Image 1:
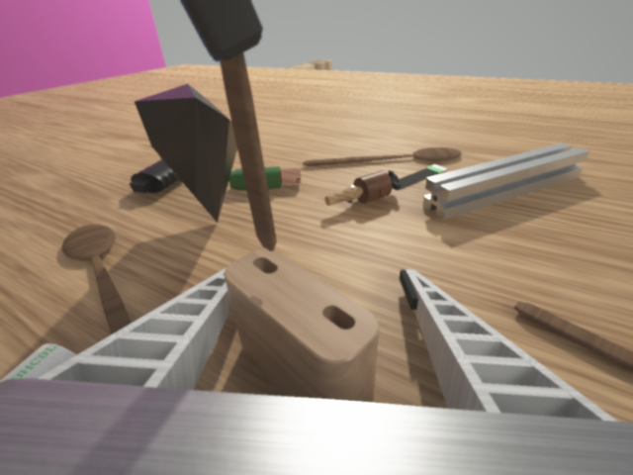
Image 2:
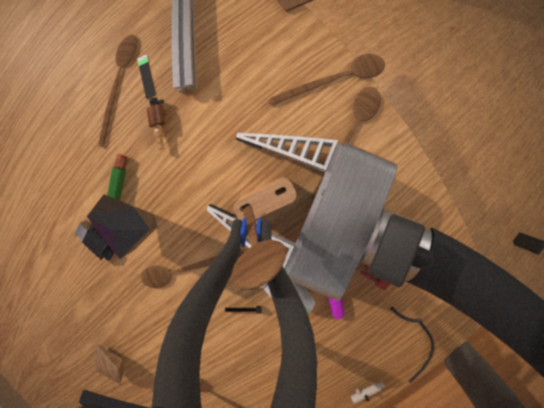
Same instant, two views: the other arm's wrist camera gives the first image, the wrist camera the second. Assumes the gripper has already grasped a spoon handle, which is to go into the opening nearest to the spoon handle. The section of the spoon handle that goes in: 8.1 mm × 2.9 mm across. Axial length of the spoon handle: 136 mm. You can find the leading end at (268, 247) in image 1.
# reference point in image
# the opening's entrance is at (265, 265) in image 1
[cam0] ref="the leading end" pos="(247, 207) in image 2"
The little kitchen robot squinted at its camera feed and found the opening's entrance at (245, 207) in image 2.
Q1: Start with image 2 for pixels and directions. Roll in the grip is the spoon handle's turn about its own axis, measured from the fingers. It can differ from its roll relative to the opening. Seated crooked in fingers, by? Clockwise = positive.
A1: -30°
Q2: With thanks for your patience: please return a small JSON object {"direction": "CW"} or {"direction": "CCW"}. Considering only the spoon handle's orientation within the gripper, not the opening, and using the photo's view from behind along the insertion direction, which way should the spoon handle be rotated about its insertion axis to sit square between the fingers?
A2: {"direction": "CW"}
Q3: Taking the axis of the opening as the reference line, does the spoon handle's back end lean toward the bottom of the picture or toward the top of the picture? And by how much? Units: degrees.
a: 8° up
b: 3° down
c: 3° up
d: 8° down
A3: b
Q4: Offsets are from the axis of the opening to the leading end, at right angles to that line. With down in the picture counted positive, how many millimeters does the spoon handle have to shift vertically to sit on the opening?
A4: 1.6 mm
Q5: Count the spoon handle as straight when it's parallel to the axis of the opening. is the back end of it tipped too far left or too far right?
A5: right
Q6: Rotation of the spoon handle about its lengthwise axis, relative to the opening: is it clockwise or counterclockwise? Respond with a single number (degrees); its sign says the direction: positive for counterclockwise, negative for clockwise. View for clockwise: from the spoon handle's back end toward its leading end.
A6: 5
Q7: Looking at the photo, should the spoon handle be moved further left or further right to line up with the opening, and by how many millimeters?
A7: Further left, 2.7 mm
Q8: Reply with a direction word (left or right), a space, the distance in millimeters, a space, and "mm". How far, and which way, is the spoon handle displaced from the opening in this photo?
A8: right 2.7 mm
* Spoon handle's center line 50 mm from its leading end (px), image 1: (237, 86)
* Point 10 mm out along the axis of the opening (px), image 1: (261, 241)
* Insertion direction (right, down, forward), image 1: [0.04, 0.83, 0.56]
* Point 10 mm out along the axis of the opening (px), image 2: (244, 209)
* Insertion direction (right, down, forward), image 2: [0.00, -0.15, 0.99]
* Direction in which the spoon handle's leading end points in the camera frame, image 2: [-0.13, -0.20, 0.97]
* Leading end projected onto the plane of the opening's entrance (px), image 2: (248, 205)
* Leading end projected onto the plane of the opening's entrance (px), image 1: (271, 268)
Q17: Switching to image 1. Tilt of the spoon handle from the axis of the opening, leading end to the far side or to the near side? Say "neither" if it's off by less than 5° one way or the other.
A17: Far side
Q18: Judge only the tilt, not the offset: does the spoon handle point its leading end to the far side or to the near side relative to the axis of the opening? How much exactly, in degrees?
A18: Far side, 8°
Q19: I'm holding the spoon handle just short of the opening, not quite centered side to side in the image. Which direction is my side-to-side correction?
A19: Leftward.
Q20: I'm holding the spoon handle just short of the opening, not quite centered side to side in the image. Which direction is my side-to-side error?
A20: Rightward.
